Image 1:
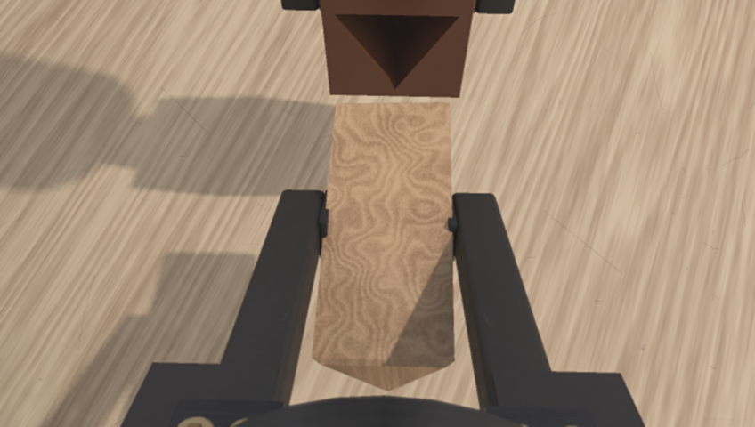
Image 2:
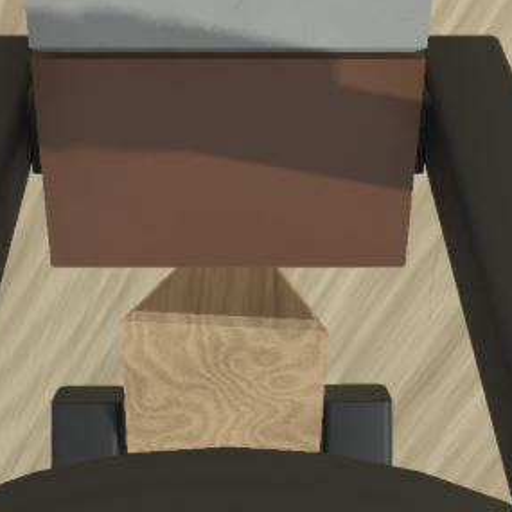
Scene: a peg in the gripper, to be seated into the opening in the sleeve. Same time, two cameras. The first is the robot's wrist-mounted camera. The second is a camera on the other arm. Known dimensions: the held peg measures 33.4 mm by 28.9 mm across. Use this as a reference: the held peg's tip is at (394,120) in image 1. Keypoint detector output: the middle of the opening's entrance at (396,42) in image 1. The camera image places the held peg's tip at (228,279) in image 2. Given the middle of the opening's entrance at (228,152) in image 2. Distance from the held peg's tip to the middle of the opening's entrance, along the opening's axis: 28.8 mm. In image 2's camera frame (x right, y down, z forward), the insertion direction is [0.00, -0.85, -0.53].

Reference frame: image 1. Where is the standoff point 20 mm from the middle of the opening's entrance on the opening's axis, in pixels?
(395,89)

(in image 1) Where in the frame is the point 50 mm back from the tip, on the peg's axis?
(388,270)

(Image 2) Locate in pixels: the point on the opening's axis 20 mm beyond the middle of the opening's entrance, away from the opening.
(228,255)

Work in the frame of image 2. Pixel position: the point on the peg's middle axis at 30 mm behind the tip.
(226,403)

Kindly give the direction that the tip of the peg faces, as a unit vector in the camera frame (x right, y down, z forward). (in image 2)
[0.01, -0.83, -0.56]

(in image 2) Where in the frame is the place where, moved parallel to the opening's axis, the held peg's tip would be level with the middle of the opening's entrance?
(228,136)

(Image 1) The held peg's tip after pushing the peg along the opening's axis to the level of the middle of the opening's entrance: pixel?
(395,52)

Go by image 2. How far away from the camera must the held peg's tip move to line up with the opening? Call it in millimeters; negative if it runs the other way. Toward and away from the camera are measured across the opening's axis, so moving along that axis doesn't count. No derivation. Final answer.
-4.3

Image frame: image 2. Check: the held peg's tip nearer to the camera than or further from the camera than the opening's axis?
Further

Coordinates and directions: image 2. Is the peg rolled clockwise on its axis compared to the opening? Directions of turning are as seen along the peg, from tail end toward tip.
No

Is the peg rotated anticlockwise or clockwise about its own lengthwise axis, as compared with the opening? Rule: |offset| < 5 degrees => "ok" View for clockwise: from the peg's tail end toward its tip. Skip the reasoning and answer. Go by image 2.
ok

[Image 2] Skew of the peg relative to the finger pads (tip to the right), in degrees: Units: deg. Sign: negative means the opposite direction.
1

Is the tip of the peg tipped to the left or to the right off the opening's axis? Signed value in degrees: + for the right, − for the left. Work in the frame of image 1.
1
